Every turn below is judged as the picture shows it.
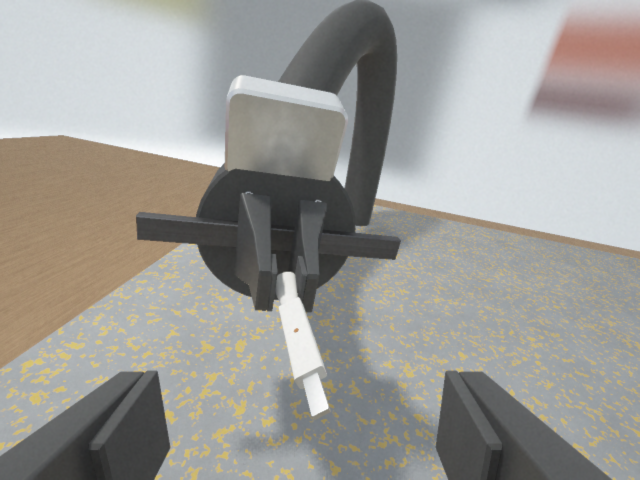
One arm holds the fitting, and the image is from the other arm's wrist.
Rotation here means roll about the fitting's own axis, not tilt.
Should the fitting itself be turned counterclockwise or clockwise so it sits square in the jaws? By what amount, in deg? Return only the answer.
Clockwise, 31.4 deg
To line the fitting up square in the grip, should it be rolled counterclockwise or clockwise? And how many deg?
Clockwise, 31.4 deg
